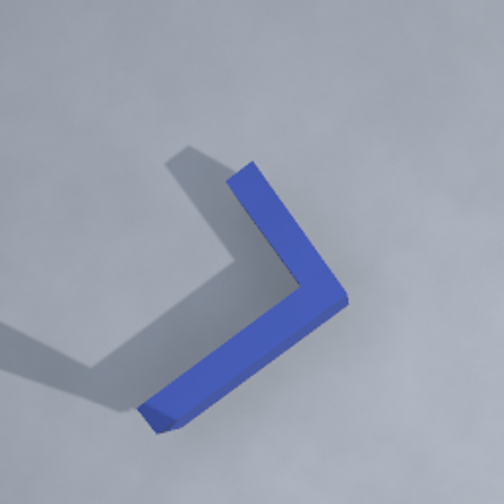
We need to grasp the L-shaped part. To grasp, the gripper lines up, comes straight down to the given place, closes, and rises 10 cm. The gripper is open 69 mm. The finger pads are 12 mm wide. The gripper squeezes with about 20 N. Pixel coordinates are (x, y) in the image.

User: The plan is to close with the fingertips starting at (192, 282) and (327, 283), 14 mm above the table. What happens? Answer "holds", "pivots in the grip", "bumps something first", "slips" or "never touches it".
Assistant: bumps something first
